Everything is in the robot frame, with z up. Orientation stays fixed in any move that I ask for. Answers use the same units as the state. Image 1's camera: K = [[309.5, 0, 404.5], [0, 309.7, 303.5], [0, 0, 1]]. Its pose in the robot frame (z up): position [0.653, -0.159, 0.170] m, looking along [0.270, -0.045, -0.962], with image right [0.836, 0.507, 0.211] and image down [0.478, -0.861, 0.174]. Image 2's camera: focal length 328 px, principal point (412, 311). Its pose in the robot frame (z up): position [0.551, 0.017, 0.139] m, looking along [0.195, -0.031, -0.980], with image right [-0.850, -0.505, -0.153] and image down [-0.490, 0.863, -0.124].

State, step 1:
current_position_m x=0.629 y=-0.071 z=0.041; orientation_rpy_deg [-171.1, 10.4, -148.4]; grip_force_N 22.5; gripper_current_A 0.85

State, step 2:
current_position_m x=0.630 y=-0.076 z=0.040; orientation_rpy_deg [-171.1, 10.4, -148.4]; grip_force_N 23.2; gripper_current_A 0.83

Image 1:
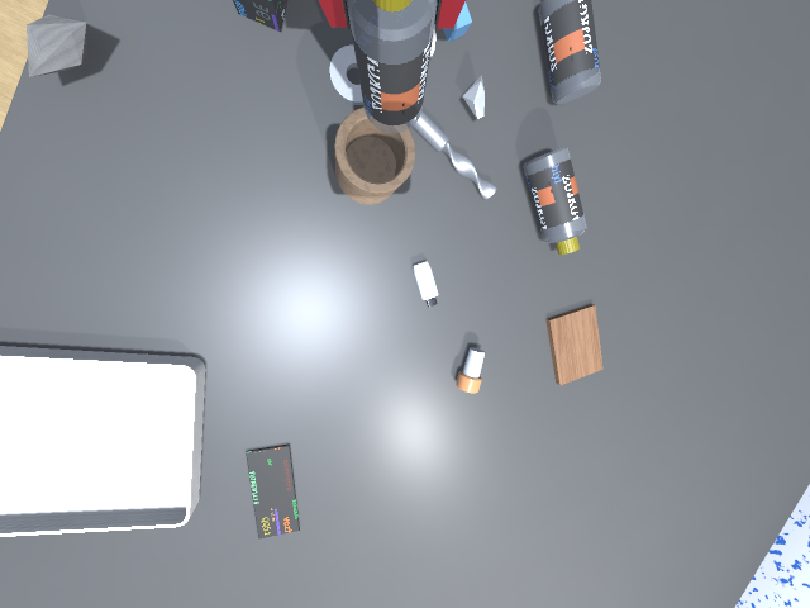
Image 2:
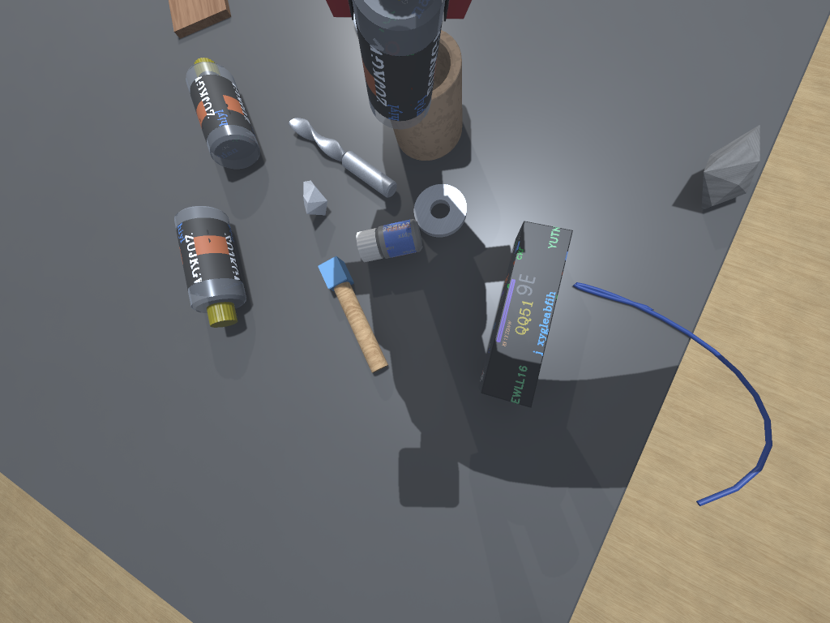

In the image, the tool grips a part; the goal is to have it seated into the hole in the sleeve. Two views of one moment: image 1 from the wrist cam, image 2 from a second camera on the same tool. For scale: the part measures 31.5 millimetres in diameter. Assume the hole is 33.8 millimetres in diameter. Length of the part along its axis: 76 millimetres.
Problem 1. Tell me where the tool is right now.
x=0.630 y=-0.076 z=0.040
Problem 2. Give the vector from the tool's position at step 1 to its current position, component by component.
x=0.001 y=-0.005 z=-0.001
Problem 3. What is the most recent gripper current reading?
0.83 A
